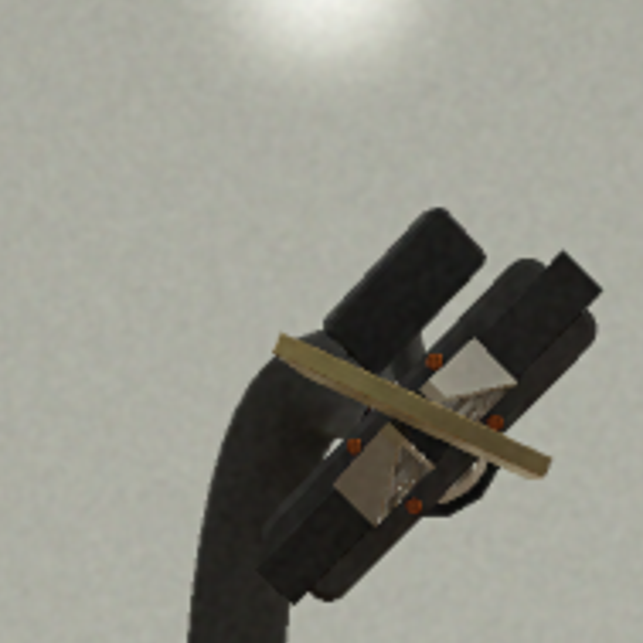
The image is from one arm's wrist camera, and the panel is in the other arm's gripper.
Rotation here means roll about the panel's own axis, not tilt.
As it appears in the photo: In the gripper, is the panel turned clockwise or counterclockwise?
Counterclockwise

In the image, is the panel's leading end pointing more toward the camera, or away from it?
Toward

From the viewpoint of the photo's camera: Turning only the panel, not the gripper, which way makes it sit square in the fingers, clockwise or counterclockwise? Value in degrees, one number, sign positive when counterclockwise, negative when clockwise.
-20

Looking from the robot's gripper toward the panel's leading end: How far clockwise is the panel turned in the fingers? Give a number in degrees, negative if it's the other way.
20
